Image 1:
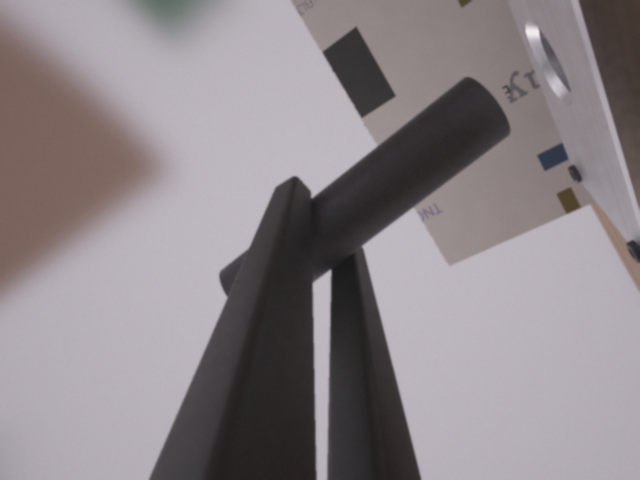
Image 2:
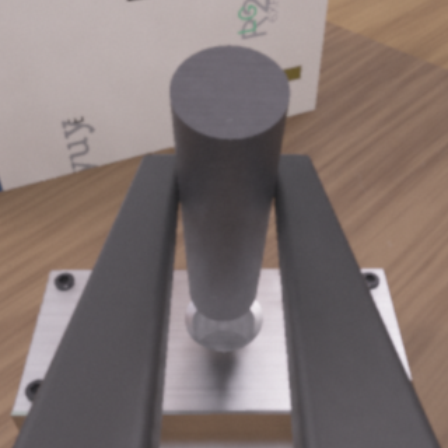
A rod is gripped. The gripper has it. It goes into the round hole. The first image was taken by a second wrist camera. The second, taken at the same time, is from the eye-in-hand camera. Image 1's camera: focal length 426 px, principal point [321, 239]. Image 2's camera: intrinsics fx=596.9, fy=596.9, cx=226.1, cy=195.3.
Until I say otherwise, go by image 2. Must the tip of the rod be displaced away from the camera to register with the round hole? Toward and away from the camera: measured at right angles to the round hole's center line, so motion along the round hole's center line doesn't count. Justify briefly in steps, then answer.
Image 2: tip at [223, 288], round hole at [223, 317]
Image 1: tip at [485, 107], round hole at [548, 64]
Let g be the gap along the axis, d the offset away from image 2's camera, and s the offset to the right in image 2
s ≈ -0.1 mm
In image 2 it looks 7.3 mm out along the axis: 0.59 g + 0.81 d = 7.3
In image 1 it looks 15.0 mm out along the axis: 0.98 g + 0.15 d - 0.09 s = 15.0
Solving: g = 15.7 mm, d = -2.4 mm
Final answer: Yes

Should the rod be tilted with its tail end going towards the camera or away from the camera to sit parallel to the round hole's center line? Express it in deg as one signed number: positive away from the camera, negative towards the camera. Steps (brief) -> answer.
If it were straight, the rod would be seen about 39° from end-on
It's seen about 22° from end-on
Its tail end leans 39 - 22 = 17° towards the camera, so its tip points away from the camera
Final answer: 17

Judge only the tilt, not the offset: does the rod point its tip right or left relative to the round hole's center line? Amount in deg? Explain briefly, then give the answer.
Tip at [223, 288]
50 mm back along its center line: [226, 186]
If it were straight, that would be at [222, 128]
The difference has a component of 3.9 px right
At about 5.26 px/mm, that's 3.9 / 5.26 = 0.7 mm
Its tail end leans asin(0.7 / 50) = 1° that way, so its tip points left
Final answer: Left, 1°
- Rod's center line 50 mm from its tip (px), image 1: [320, 234]
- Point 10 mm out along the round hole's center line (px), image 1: [505, 89]
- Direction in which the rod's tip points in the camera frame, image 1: [0.78, -0.60, -0.16]
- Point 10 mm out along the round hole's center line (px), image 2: [223, 295]
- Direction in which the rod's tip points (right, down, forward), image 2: [-0.02, 0.51, 0.86]
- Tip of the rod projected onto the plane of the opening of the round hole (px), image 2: [223, 324]
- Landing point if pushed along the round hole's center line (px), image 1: [552, 68]

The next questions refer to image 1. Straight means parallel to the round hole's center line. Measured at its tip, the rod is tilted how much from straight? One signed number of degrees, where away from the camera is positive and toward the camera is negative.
+15°

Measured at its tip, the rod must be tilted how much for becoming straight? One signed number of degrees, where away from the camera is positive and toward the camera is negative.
-15°
